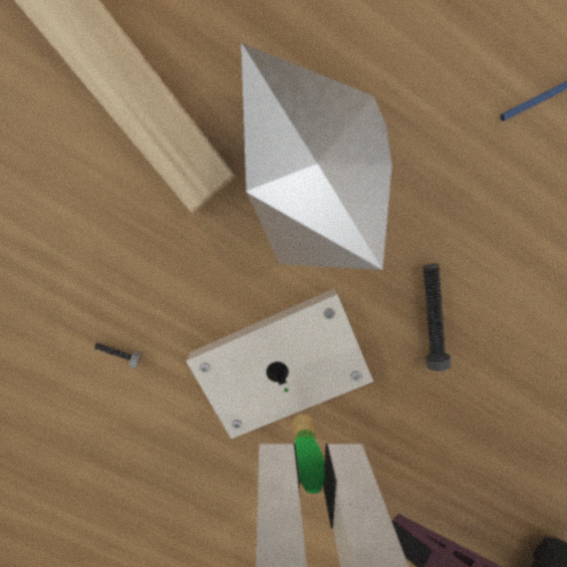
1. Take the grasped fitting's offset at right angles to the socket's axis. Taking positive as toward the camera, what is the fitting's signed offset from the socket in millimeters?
-19.2 mm

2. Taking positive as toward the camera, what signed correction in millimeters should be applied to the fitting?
+19.2 mm

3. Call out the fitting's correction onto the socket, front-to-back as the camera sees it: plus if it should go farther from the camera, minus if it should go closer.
-19.2 mm

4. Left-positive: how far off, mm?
-7.7 mm

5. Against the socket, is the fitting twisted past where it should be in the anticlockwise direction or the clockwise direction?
clockwise

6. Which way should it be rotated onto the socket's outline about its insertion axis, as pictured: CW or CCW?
CCW
